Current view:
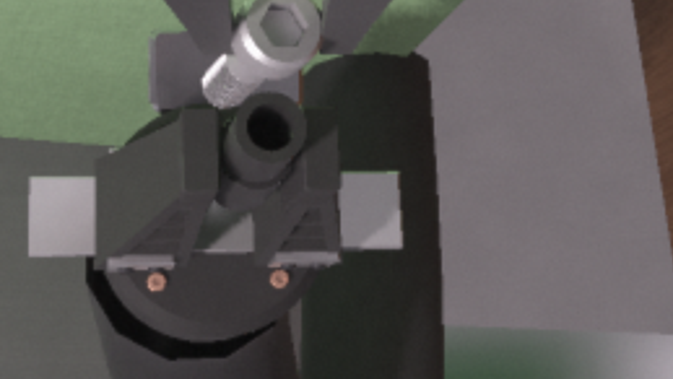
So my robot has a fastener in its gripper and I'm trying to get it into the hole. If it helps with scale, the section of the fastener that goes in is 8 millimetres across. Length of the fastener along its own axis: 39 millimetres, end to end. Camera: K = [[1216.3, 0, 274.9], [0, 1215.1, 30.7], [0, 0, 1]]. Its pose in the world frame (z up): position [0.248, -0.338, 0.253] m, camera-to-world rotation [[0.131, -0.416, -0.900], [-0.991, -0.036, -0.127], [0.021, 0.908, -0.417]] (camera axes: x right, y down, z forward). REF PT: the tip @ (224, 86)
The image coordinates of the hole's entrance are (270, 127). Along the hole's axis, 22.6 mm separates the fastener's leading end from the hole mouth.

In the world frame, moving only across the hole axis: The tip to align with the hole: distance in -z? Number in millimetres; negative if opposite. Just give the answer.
-2
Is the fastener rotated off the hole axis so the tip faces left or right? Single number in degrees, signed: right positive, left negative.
-7
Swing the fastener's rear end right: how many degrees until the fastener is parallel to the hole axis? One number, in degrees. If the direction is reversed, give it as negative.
-7
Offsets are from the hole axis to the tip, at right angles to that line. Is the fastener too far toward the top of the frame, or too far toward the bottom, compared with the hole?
Too far toward the top
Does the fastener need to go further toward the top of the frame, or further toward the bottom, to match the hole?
Further toward the bottom
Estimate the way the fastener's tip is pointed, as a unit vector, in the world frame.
[-0.98, 0.13, -0.15]
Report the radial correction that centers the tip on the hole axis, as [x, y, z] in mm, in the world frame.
[-0.3, -10.9, 2.2]
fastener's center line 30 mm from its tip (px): (268, 40)
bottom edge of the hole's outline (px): (270, 151)
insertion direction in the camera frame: [-0.13, 0.27, 0.95]
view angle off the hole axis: 14°
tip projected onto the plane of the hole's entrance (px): (213, 113)
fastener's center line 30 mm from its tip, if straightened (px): (243, 39)
